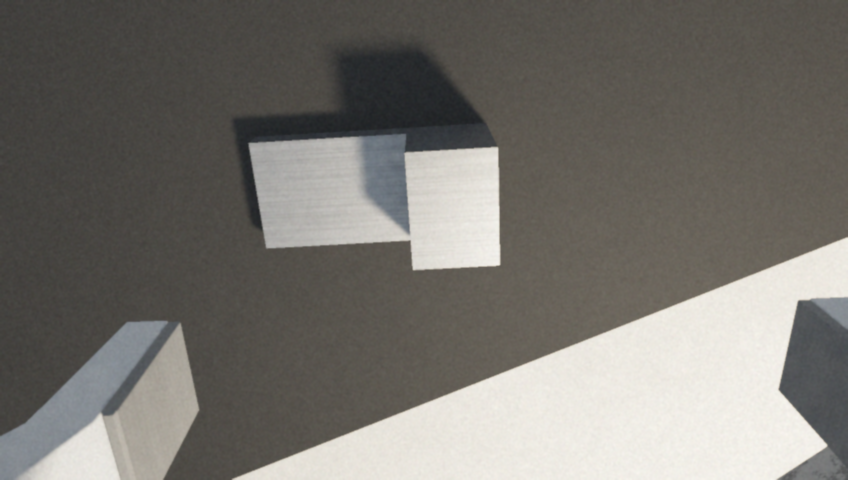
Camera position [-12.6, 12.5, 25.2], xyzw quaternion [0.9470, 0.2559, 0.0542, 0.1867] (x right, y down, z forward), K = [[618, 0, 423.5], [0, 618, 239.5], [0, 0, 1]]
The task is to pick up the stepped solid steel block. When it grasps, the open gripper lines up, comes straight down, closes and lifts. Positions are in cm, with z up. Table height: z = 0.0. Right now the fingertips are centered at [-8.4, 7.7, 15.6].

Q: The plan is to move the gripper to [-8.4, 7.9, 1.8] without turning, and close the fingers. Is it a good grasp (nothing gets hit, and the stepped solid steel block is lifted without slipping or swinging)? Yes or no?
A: Yes

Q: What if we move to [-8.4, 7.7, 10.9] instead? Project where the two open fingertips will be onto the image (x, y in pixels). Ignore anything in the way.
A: [253, 261] and [684, 245]

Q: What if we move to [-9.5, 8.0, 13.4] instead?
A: [179, 273] and [699, 254]
